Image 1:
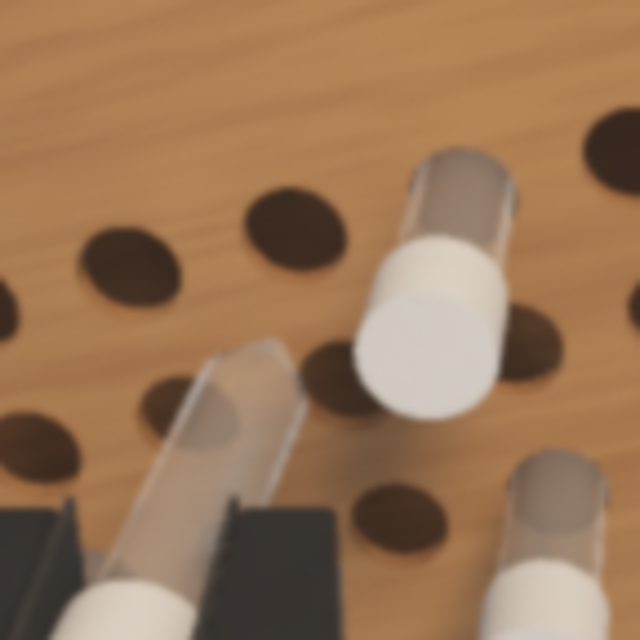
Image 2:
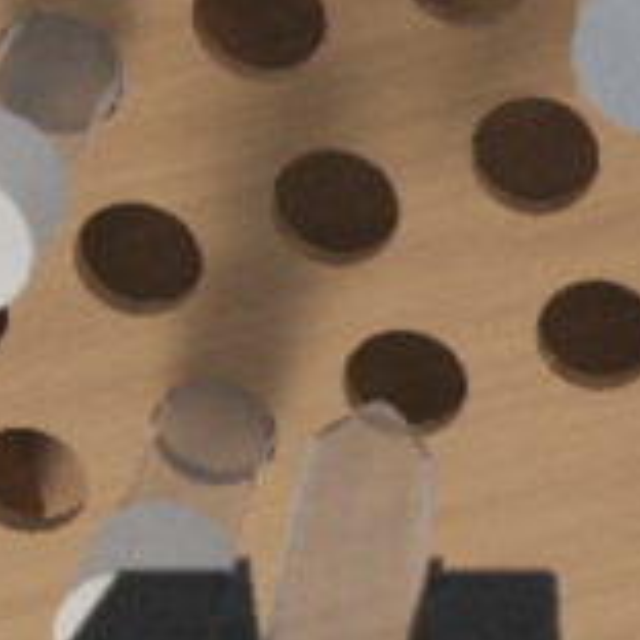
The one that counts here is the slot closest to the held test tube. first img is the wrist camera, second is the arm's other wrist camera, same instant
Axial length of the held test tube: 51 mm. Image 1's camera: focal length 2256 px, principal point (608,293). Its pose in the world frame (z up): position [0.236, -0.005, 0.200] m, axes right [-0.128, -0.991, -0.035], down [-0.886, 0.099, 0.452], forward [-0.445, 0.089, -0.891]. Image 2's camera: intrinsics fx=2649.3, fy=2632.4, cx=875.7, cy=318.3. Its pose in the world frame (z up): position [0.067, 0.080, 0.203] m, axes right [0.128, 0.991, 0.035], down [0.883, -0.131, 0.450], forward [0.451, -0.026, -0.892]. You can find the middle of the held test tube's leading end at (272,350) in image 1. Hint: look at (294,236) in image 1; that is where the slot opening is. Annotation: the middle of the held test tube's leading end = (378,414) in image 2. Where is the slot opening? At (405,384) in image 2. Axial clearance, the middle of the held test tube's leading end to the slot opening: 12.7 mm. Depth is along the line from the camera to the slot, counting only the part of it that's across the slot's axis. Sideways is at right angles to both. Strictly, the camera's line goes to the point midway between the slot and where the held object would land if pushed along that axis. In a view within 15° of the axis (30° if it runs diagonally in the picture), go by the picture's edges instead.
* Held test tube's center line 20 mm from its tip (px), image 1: (214,477)
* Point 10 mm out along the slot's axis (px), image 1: (274,288)
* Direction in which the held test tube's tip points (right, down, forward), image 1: [0.08, -0.45, 0.89]
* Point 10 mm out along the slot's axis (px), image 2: (388,449)
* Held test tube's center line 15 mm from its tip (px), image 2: (359,523)
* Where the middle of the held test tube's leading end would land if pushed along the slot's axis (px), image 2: (401,333)
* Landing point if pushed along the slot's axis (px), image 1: (296,281)
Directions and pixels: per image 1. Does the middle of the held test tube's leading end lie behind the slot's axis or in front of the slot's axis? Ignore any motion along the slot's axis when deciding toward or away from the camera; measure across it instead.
Behind
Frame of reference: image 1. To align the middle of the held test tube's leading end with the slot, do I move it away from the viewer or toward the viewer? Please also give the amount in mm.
Toward, 4.1 mm
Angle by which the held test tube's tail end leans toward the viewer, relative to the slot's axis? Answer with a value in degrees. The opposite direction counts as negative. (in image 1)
-1
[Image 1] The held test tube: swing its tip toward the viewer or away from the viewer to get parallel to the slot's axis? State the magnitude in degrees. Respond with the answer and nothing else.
Away, 1°
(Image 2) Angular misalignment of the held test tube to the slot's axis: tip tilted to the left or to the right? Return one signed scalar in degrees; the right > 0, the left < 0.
-3
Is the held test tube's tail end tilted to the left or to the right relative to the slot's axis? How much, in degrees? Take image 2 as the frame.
Right, 3°
